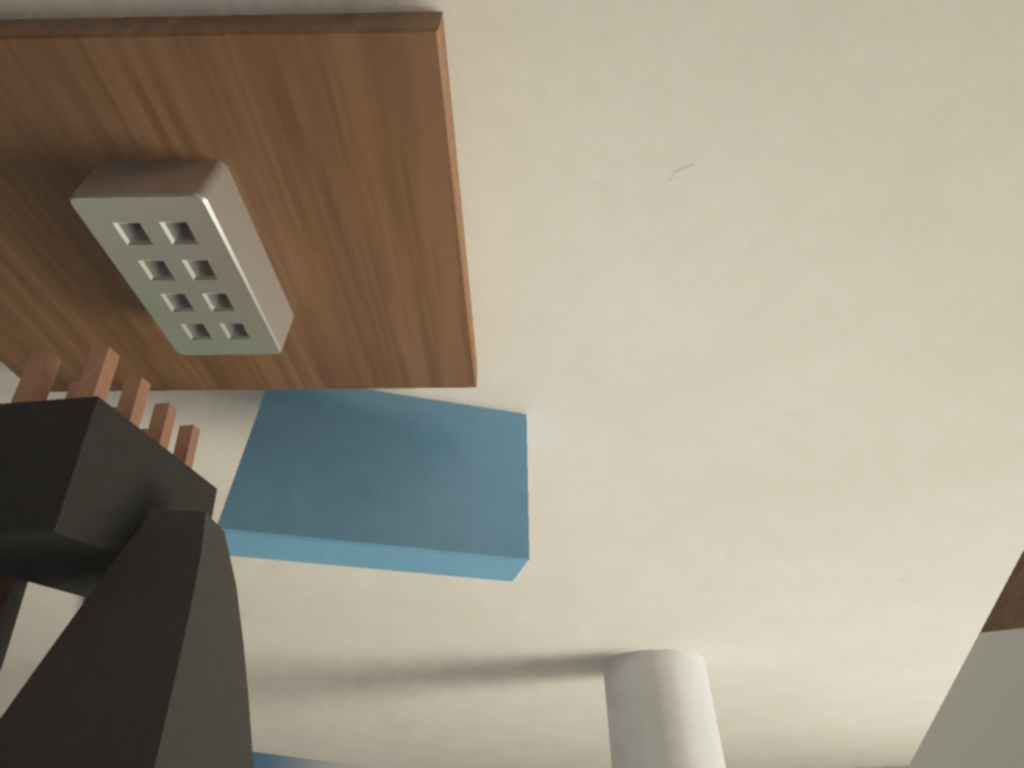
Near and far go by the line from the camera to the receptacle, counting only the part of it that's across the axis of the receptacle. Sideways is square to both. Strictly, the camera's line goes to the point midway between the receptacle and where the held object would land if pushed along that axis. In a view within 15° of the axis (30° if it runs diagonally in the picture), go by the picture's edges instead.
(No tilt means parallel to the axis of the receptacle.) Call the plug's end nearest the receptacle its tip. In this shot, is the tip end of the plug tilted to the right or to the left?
It's tilted to the left.
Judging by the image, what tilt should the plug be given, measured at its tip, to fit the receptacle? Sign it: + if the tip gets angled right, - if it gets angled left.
10°
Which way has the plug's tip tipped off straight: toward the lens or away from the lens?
Toward the lens, by 3°.
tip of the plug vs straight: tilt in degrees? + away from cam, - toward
-3°
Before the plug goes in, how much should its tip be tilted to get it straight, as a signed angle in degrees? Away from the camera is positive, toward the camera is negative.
+3°
